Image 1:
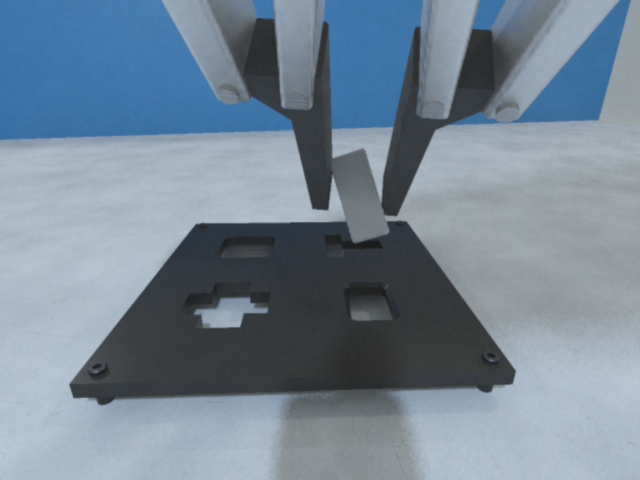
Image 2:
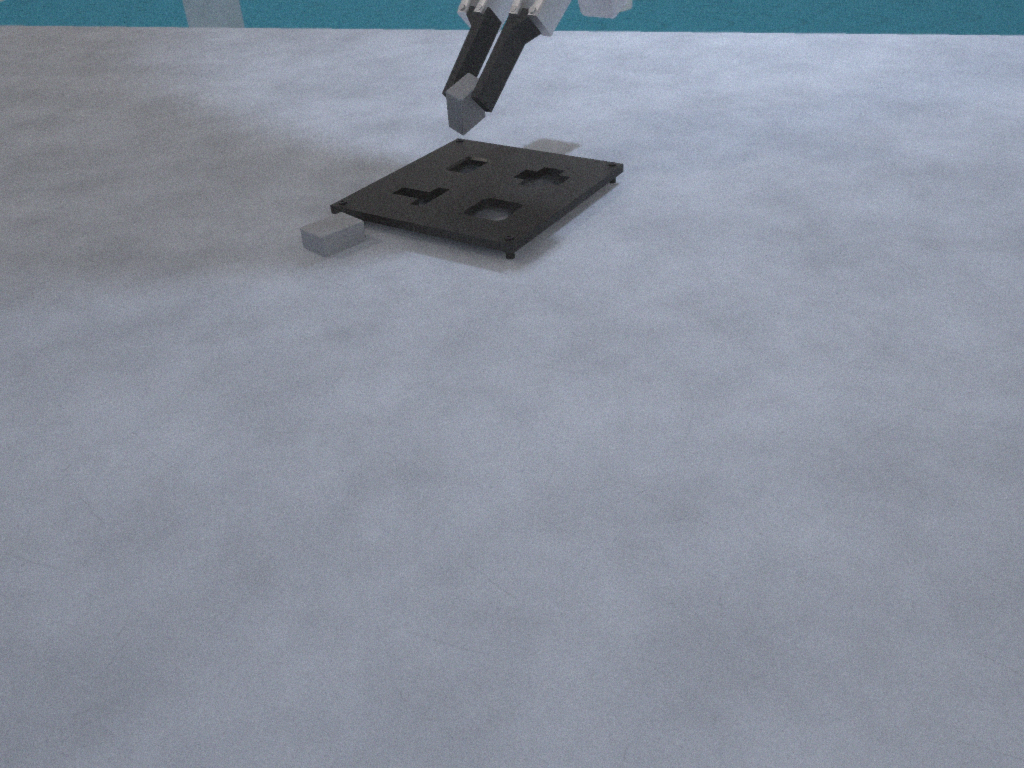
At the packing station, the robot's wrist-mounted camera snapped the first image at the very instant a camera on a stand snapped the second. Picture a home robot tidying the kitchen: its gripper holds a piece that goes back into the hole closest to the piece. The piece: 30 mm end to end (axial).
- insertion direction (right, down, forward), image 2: [0.05, 0.83, 0.55]
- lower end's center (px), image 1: [372, 237]
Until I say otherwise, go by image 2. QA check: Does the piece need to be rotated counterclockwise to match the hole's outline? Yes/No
Yes
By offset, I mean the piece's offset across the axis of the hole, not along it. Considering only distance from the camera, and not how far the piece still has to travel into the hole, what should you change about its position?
Move it closer to the camera
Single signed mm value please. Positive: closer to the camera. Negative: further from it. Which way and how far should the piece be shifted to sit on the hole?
1.3
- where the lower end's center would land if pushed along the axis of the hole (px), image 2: [470, 163]
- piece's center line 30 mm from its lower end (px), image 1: [349, 158]
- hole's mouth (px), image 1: [369, 299]
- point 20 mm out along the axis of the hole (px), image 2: [465, 134]
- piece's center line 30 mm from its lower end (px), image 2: [464, 86]
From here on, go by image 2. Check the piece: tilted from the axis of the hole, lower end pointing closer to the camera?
no
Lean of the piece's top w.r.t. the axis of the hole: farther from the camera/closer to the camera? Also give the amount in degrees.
closer, 27°
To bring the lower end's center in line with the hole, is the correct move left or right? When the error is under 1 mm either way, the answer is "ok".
left
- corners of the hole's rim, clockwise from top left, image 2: [446, 169], [468, 156], [489, 160], [467, 172]
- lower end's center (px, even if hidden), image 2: [467, 122]
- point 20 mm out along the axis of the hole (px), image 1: [372, 254]
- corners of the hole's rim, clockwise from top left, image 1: [345, 284], [384, 283], [397, 317], [352, 318]
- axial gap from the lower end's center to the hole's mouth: 27.7 mm
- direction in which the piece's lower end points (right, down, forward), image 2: [0.01, 0.49, 0.87]
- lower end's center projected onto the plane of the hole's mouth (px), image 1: [368, 302]
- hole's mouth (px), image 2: [467, 164]
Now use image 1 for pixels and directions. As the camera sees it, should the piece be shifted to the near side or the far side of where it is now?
the far side
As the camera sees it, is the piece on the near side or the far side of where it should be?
the near side
